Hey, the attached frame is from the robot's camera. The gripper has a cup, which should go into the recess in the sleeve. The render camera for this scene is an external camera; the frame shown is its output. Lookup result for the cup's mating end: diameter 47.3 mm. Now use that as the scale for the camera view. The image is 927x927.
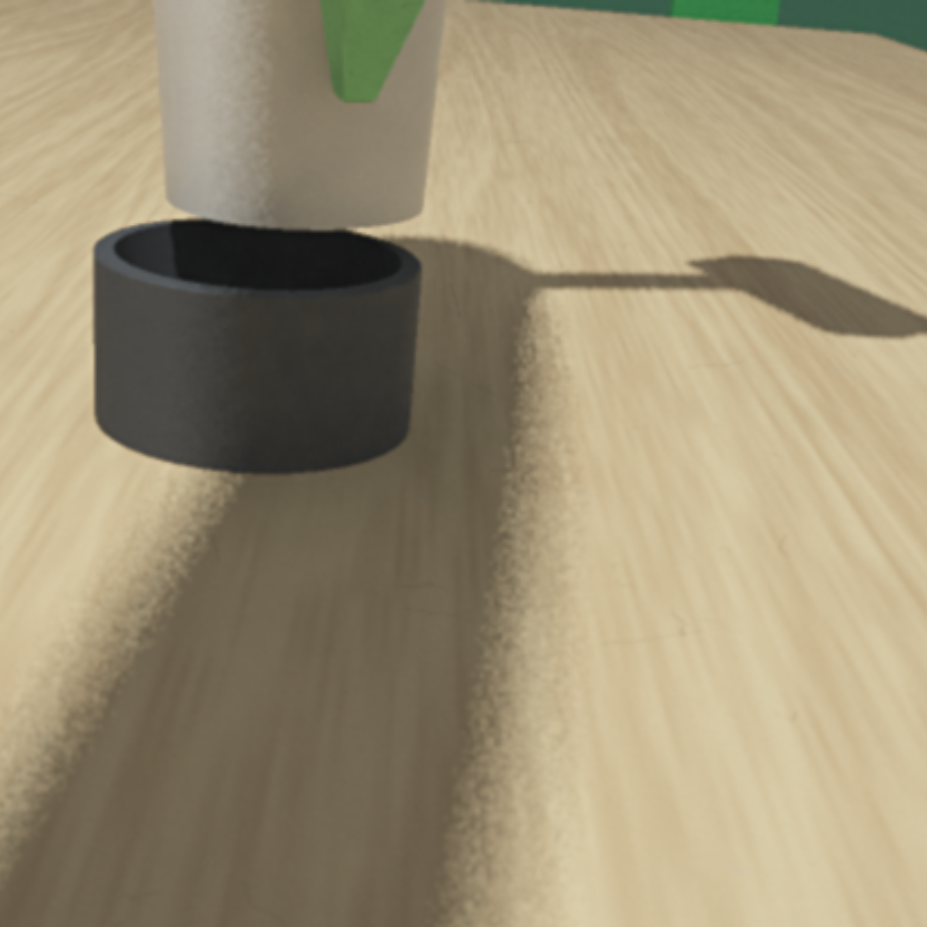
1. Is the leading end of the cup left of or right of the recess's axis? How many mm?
Right, 6.0 mm
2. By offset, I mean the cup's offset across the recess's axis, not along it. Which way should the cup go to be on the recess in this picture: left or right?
left
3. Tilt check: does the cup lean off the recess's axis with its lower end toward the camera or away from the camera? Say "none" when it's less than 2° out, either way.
none
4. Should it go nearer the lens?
Yes
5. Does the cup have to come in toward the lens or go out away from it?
in
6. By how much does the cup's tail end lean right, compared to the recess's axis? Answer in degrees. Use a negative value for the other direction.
-1
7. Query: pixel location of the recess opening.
(259, 253)
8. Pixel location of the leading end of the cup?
(295, 201)
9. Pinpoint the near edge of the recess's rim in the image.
(256, 289)
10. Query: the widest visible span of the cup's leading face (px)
257 px
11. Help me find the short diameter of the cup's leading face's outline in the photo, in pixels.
52 px
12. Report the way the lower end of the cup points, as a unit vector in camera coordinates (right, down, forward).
[-0.06, 0.91, 0.40]
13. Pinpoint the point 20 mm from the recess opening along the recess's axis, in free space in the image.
(263, 136)
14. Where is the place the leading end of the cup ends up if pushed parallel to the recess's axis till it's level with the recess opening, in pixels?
(294, 233)
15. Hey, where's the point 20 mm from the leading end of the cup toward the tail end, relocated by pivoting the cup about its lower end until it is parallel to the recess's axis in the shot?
(300, 89)
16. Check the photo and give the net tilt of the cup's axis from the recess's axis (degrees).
1°
